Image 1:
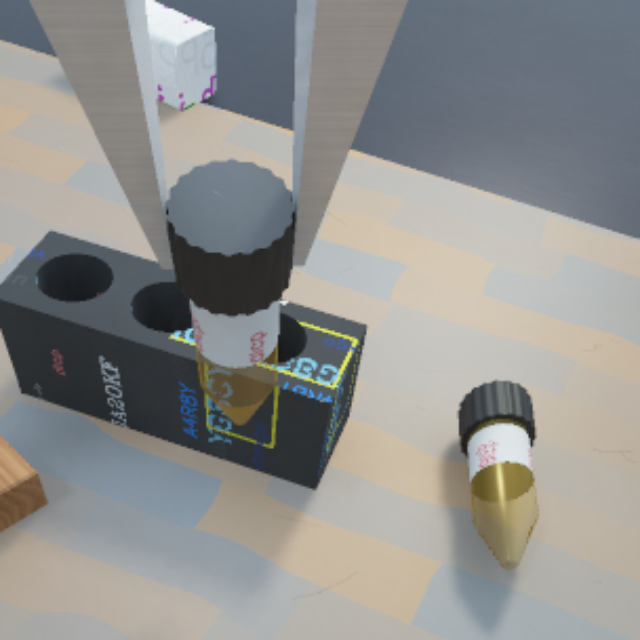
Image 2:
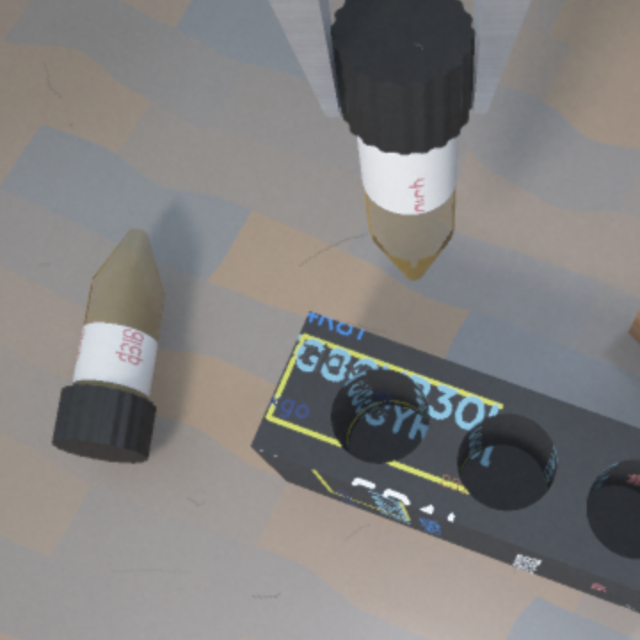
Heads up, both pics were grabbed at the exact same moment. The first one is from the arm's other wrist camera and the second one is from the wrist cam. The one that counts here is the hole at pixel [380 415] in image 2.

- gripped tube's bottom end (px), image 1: [240, 417]
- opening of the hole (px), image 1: [268, 336]
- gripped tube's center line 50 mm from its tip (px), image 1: [231, 229]
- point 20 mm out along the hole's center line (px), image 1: [272, 262]
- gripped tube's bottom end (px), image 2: [413, 272]
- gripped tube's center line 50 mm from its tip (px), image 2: [404, 57]
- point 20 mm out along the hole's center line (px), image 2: [367, 381]
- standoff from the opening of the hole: 2 mm
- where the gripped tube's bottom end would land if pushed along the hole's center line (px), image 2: [414, 276]
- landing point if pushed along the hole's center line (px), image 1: [239, 422]
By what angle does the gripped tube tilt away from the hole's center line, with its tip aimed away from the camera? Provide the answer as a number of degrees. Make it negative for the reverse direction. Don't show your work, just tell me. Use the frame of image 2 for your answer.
-9
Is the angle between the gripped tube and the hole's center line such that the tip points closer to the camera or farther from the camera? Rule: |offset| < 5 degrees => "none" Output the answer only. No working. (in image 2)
closer
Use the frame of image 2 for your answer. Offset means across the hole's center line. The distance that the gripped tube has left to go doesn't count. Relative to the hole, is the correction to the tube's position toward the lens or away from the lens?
Toward the lens
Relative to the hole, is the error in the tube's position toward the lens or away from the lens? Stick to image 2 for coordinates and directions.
Away from the lens
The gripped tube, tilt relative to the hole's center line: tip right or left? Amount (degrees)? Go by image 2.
left, 4 degrees
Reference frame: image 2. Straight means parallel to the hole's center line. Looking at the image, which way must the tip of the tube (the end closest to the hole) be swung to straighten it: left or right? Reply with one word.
right
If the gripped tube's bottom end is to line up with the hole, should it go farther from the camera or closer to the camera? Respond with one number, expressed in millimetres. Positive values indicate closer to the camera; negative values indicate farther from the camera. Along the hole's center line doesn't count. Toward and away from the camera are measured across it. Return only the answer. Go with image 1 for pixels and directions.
-30
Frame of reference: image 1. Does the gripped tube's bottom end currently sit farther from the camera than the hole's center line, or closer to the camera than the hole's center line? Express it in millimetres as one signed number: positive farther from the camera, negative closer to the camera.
-30
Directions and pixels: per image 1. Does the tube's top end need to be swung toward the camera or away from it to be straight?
The top end needs to be swung away from the camera.
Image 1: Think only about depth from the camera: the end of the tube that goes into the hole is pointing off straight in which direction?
Away from the camera
